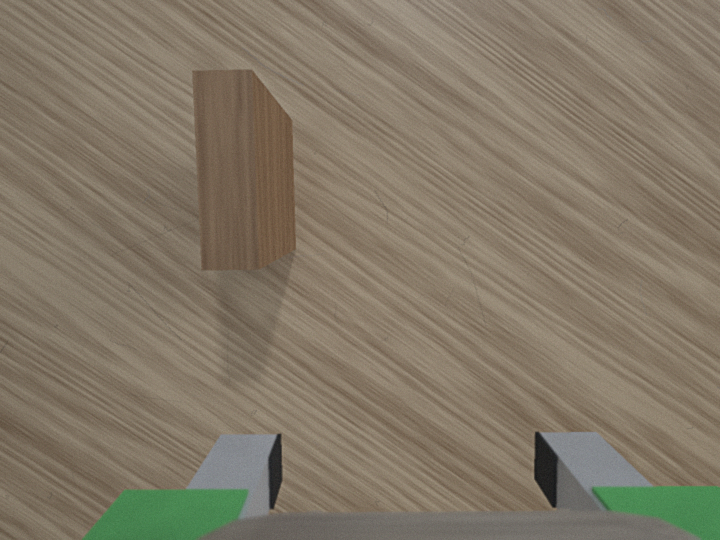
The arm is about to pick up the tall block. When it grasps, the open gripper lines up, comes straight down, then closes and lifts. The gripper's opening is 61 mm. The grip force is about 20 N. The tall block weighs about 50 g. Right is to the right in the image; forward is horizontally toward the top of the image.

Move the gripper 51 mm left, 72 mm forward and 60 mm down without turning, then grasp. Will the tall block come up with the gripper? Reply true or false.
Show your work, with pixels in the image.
Open fingertips: (152, 174) and (335, 172)
Their height above the table: 59 mm
Way in: clear.
The fingers overlap it by 32 mm from their tips.
Width at the pads: 16 mm
Once gripped, the pads press on it head-on.
Weight: about 50 g
Center of mass: (256, 180), 2 mm horizontally from the middle of where it's gripped
The pads can hold that.
Answer: true

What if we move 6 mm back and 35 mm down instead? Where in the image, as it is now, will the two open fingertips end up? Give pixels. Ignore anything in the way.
(299, 426) and (501, 425)

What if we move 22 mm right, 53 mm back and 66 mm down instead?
(369, 523) and (538, 522)

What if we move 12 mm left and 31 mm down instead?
(256, 414) and (463, 412)

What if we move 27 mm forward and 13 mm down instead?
(287, 338) and (523, 336)

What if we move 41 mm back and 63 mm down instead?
(308, 495) and (479, 493)
